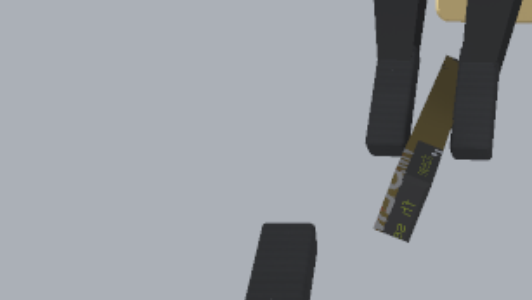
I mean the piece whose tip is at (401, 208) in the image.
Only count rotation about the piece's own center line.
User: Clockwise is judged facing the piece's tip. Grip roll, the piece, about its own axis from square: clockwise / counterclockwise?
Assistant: clockwise
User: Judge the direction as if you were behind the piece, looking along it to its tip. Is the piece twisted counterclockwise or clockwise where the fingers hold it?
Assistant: counterclockwise
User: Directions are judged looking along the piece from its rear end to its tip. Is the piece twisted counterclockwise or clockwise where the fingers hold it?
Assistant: counterclockwise
